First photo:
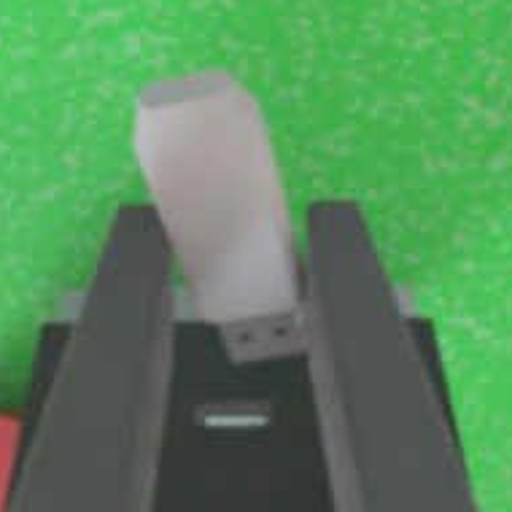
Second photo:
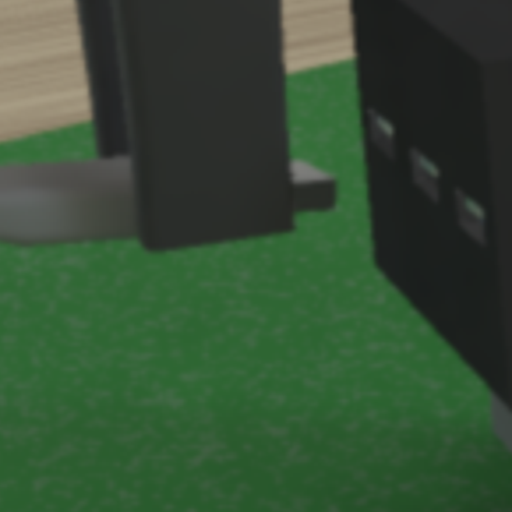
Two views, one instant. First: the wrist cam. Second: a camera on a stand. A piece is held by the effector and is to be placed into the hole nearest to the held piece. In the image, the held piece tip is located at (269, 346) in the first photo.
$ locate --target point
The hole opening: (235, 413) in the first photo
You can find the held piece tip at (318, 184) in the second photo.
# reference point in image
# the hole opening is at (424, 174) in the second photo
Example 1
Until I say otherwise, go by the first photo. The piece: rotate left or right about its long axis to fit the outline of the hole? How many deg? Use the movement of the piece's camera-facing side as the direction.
0°

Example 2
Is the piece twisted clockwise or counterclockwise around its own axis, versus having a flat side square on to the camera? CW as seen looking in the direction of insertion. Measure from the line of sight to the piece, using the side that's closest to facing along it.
Clockwise

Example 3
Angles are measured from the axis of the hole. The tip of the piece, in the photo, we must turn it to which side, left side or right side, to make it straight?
left

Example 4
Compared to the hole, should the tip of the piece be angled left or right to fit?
Left.

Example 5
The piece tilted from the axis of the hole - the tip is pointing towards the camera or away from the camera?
Away

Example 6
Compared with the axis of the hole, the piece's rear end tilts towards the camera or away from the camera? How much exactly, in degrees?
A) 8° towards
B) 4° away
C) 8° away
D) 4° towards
A

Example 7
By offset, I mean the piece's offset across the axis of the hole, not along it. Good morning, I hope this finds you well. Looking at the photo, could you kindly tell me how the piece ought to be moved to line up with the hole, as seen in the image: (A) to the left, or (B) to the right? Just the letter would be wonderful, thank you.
A

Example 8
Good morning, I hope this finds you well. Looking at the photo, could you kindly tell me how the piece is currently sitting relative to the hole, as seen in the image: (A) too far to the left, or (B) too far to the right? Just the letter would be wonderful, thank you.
B

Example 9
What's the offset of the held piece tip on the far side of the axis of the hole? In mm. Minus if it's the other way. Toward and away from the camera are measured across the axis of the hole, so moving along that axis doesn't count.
0.9

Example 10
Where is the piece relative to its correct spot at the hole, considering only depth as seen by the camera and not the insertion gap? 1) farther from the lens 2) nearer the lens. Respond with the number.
1
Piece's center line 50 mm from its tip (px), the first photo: (188, 100)
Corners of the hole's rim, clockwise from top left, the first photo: (197, 402), (273, 401), (274, 424), (196, 425)
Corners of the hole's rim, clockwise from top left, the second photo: (410, 145), (435, 167), (438, 203), (413, 180)
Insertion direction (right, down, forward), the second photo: [0.98, -0.14, 0.11]
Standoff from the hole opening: 13.6 mm
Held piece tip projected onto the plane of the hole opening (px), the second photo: (414, 170)
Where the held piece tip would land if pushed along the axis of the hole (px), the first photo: (269, 409)

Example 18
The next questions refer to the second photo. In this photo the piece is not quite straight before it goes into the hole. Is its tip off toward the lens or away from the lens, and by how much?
Away from the lens, 14°
